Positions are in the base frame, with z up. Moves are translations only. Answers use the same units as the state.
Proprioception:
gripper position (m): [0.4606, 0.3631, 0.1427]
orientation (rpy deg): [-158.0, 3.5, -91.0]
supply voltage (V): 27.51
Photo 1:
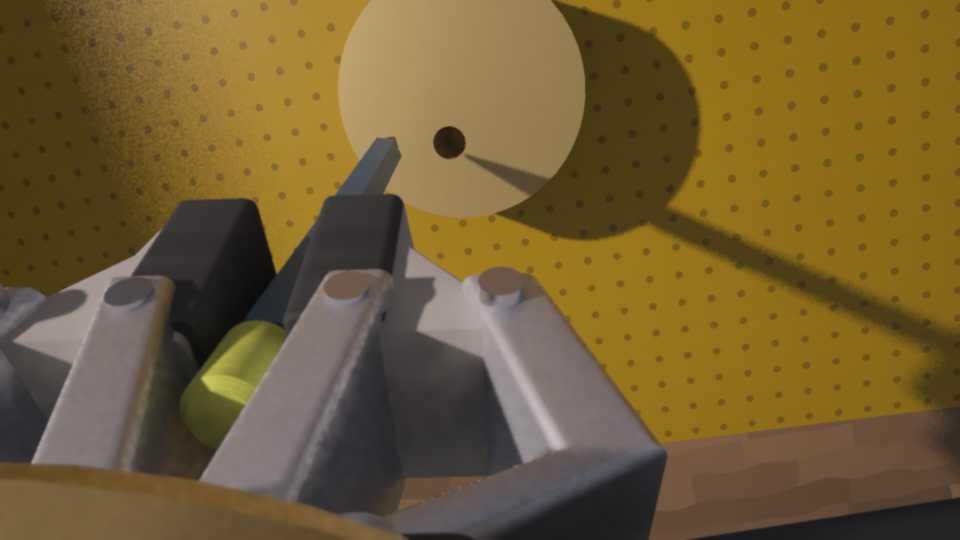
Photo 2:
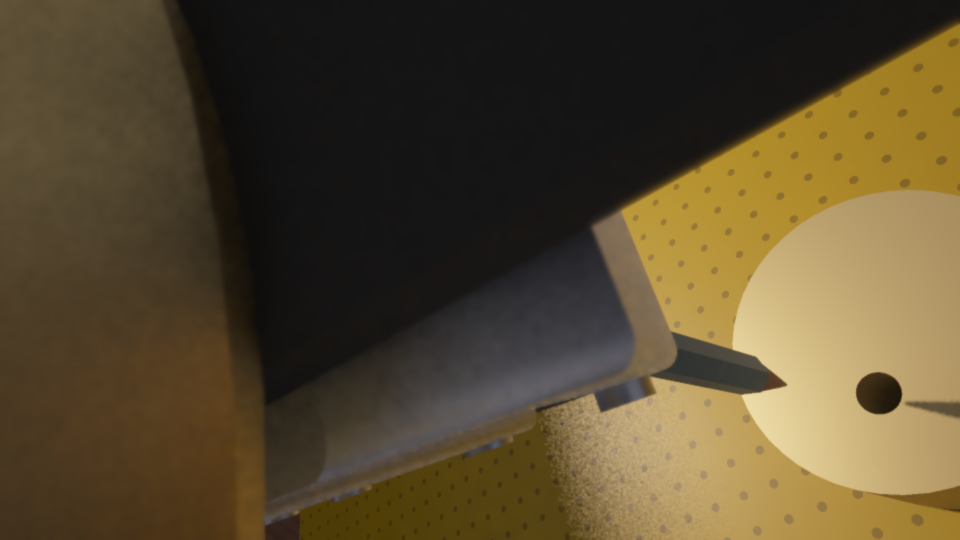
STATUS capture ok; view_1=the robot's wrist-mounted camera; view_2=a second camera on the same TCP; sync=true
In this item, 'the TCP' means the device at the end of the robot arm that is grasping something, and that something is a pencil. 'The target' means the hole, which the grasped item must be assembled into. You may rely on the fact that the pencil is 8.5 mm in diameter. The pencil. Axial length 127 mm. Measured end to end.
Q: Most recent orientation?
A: [-158.0, 3.5, -91.0]
